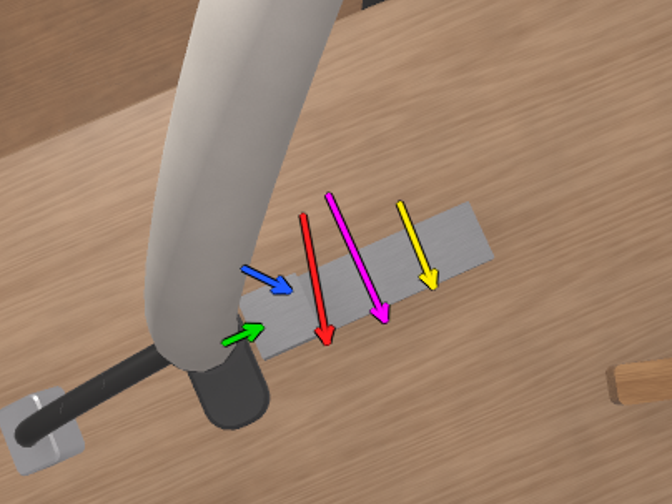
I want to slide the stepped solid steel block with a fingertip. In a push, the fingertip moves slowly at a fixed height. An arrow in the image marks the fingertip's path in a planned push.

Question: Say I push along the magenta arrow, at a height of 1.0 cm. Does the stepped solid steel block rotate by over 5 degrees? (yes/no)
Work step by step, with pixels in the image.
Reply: The push goes from (328, 195) to (384, 320).
In the image, it goes mostly down.
The center of mass is at (336, 293).
The push's line passes right of the center of mass.
Pushing down, right of the center of mass, turns it clockwise.
Answer: yes
